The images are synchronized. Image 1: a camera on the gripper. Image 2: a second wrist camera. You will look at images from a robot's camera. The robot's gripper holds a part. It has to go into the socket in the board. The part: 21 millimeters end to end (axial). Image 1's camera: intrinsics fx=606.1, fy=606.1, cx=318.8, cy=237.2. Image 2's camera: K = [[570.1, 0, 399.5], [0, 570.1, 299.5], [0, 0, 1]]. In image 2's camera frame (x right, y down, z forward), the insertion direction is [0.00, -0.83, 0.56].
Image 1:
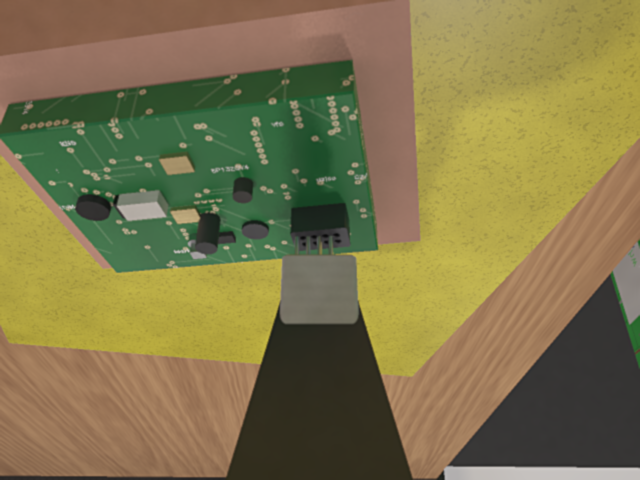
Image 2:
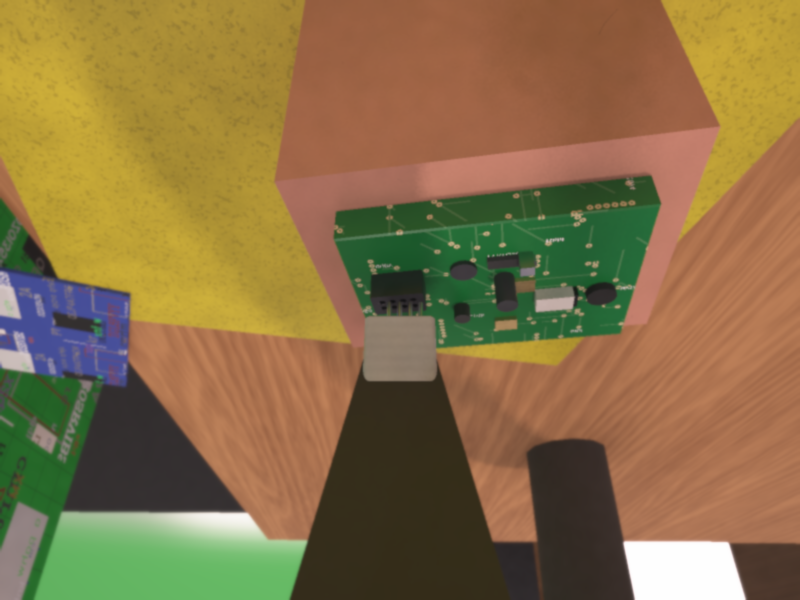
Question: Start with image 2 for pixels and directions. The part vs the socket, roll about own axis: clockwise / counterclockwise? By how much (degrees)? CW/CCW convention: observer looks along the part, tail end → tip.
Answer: clockwise, 9 degrees
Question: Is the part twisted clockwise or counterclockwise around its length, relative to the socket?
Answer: clockwise
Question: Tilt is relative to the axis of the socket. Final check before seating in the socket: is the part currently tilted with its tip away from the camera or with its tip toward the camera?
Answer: It is tilted with its tip 3° away from the camera.
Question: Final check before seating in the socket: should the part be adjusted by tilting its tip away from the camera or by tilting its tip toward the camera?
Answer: It should be adjusted by tilting its tip 3° toward the camera.
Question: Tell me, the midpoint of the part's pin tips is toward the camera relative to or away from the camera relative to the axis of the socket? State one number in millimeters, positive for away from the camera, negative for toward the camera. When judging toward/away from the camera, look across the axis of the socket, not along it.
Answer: +0.3
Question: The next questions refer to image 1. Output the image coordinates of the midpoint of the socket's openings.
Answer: (320, 239)
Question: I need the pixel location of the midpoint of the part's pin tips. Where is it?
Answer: (313, 240)
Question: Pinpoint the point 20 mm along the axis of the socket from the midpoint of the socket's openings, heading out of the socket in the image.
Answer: (320, 318)
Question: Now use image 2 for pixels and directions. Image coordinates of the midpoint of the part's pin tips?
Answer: (405, 305)
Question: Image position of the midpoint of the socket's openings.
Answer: (398, 304)
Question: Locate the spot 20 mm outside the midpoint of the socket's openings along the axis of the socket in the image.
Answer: (398, 378)
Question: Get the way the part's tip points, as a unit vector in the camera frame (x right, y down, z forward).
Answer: [0.01, -0.80, 0.60]
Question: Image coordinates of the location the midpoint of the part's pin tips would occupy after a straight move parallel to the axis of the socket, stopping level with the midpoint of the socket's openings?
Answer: (405, 304)
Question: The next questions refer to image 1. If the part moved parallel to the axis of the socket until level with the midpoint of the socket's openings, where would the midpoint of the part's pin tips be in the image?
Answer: (313, 239)
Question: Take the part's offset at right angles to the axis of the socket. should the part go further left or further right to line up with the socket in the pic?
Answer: further right
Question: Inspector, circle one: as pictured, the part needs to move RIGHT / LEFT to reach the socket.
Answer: Right
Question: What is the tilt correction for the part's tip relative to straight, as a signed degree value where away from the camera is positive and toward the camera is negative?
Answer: +3°
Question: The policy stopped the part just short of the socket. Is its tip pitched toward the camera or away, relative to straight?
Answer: Its tip is pitched toward the camera.
